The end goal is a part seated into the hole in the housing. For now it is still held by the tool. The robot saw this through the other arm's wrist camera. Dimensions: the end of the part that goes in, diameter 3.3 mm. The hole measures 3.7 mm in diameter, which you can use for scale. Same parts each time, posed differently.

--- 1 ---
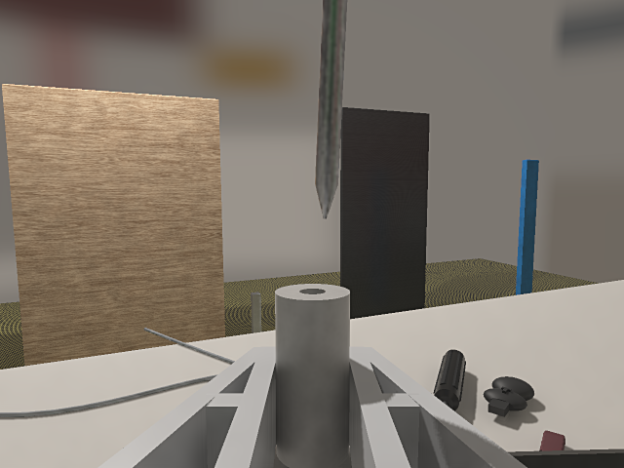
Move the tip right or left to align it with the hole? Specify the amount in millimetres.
Left, 2 mm
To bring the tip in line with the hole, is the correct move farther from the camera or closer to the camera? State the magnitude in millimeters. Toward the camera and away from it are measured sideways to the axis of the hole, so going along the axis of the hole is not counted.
Closer, 3 mm
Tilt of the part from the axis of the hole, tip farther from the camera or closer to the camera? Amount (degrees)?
Farther, 2.0°
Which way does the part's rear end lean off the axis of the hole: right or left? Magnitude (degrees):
Right, 2.5°
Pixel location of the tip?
[324, 218]
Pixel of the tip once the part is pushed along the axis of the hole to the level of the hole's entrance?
[324, 287]
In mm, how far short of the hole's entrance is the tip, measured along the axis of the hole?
10 mm

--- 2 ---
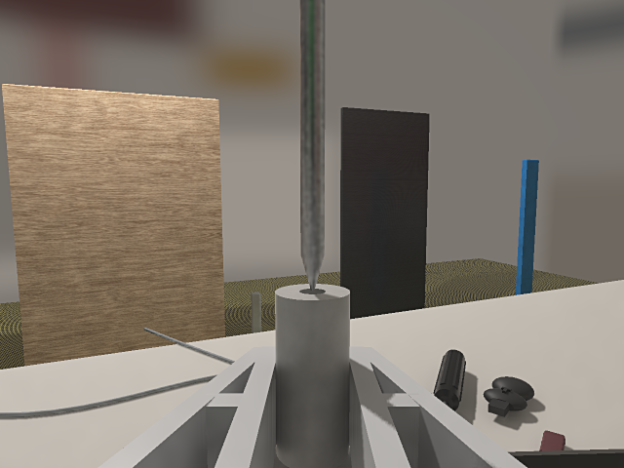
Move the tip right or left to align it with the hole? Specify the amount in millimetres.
0 mm
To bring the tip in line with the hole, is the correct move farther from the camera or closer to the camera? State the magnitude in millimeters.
0 mm
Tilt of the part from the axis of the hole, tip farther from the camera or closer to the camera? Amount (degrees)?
0.0°
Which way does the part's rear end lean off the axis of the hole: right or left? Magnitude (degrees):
0.0°
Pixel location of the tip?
[312, 290]
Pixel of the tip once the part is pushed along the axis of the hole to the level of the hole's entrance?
[312, 291]
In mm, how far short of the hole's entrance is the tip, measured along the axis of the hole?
0 mm

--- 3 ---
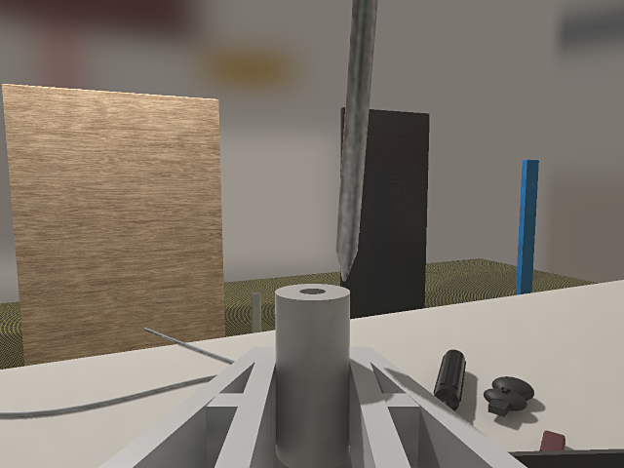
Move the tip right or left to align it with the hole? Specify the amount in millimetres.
Left, 5 mm
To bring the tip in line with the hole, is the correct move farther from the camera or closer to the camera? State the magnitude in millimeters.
Closer, 7 mm
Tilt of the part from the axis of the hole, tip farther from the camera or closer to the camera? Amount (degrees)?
Farther, 9.7°
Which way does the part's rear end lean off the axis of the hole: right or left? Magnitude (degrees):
Right, 3.4°
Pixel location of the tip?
[344, 280]
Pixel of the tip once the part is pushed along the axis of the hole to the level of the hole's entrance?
[344, 281]
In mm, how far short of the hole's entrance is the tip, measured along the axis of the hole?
0 mm

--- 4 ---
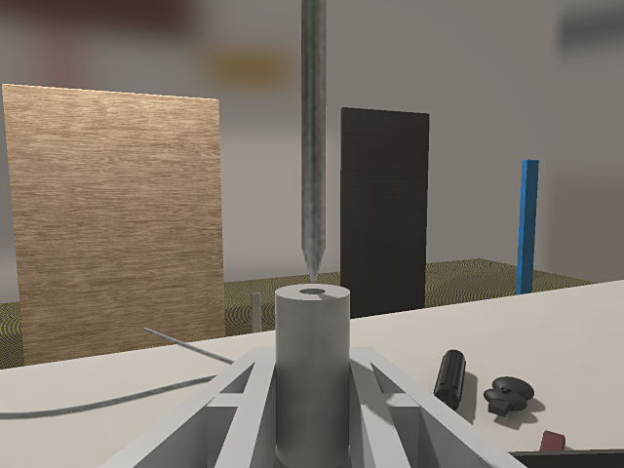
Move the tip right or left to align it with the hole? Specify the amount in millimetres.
0 mm
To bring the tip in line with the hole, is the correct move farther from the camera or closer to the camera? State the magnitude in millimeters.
0 mm
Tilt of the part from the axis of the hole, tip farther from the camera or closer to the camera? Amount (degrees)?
Closer, 0.2°
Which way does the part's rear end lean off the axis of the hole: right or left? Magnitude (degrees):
0.0°
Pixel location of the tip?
[313, 283]
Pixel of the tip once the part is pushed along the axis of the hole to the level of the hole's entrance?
[313, 291]
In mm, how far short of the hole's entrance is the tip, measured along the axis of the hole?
1 mm
